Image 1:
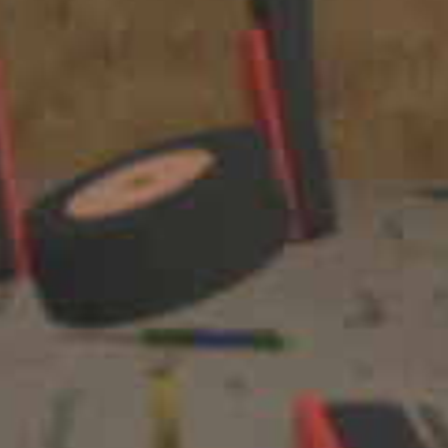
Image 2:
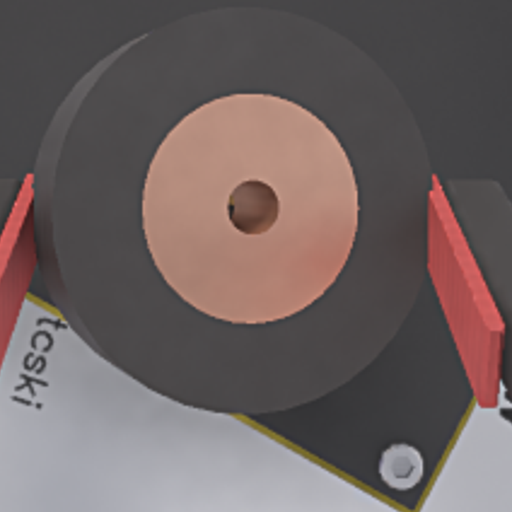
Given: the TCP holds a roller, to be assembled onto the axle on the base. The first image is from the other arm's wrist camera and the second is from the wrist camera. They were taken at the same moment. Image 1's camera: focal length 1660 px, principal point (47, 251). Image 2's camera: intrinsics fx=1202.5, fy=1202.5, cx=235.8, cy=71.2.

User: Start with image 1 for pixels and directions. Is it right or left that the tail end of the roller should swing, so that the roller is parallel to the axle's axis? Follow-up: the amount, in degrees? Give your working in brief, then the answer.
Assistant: Leading end at (171, 268)
10 mm back along its center line: (150, 214)
If it were straight, that would be at (167, 209)
The difference has a component of 17.5 px left
At about 6.06 px/mm, that's 17.5 / 6.06 = 2.9 mm
Its tail end leans asin(2.9 / 10) = 17° that way, so its leading end points right
=> 17 degrees right

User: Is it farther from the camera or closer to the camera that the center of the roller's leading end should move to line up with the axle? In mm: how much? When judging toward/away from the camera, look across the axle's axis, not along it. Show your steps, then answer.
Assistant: Leading end at (171, 268), axle at (161, 372)
Gap along the axis ≈ 16.9 mm
Pushed straight on, it lands at (176, 366)
Its miss has a component of 5.5 px farther from the camera
Scale that way ≈ 1.67 px/mm
Offset = 5.5 / 1.67 = 3.3 mm
=> 3.3 mm closer

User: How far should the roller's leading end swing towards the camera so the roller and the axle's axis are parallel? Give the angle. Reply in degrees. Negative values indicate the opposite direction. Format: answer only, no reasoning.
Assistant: 6
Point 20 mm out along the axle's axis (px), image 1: (154, 255)
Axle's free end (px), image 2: (237, 187)
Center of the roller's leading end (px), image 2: (211, 205)
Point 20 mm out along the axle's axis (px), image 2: (240, 186)
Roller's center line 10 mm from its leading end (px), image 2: (237, 206)
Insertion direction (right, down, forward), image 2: [-0.01, 0.10, 0.99]
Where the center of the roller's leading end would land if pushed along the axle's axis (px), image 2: (212, 204)
